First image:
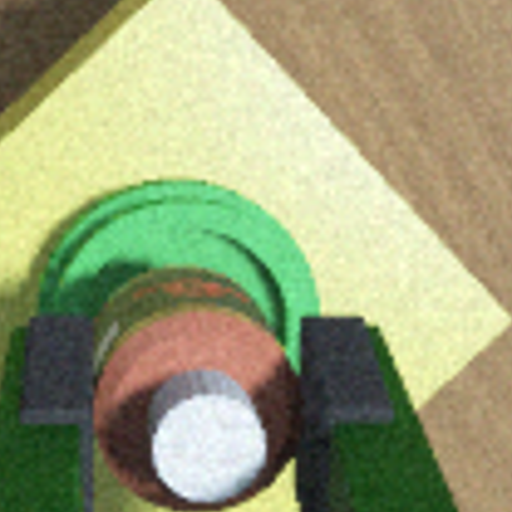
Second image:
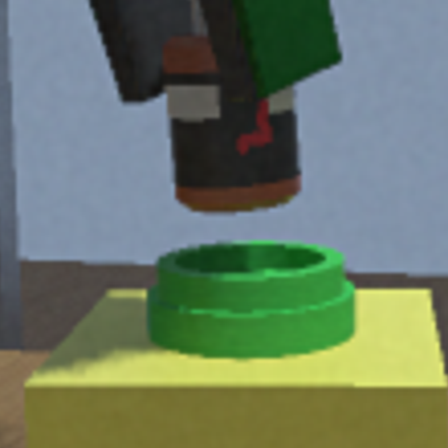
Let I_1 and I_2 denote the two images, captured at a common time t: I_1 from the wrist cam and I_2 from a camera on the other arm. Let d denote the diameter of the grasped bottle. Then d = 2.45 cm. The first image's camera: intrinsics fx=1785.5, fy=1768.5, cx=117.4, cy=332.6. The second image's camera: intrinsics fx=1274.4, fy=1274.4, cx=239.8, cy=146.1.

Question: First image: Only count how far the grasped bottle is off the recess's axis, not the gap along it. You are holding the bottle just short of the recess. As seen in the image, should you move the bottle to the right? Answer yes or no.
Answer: Yes
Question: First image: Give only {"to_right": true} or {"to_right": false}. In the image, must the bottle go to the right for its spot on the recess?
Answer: {"to_right": true}
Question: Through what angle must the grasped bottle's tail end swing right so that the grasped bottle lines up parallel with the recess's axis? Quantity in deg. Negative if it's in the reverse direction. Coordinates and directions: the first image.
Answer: 1.4
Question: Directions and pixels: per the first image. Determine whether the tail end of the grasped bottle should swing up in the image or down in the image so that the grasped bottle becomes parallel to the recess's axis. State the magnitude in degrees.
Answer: up, 2.9 degrees
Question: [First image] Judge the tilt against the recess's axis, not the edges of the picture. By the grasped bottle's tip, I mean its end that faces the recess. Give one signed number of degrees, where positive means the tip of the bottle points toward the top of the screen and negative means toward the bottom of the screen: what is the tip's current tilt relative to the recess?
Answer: 2.9
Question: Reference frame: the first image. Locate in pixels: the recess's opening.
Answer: (183,331)
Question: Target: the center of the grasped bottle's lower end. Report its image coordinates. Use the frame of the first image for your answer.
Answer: (179,352)
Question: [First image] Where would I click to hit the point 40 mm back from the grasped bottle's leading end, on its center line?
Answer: (205,435)
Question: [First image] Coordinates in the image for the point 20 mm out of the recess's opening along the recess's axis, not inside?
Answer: (199,358)
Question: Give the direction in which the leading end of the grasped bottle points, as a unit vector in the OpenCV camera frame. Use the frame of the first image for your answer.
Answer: [-0.04, -0.22, 0.97]
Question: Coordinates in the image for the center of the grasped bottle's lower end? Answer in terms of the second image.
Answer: (239,203)
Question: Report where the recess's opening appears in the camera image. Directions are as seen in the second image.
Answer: (250,258)
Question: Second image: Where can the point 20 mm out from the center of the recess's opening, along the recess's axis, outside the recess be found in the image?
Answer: (247,156)
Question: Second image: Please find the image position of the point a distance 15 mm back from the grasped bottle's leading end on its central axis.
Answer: (233,126)
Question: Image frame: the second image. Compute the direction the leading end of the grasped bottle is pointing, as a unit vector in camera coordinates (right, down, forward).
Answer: [0.08, 0.99, 0.12]
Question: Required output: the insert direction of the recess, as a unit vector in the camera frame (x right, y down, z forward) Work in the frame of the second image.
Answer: [0.03, 0.99, 0.11]
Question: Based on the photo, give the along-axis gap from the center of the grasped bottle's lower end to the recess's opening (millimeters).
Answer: 10.8 mm
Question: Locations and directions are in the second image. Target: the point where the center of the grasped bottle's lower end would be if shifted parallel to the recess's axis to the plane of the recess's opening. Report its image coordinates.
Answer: (240,258)
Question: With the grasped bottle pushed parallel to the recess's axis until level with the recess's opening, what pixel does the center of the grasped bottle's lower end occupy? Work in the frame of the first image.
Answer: (172,337)
